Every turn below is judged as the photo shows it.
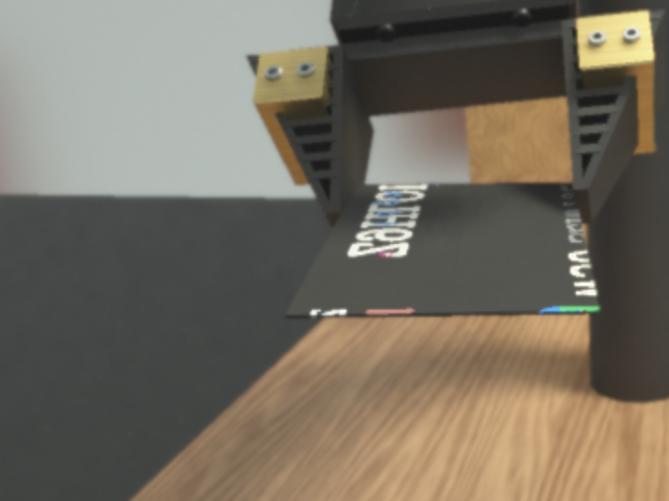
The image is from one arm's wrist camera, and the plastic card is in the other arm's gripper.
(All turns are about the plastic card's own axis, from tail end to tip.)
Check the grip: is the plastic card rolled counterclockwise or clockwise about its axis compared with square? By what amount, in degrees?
6° clockwise
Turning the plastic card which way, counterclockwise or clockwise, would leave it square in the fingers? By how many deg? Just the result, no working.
6° counterclockwise
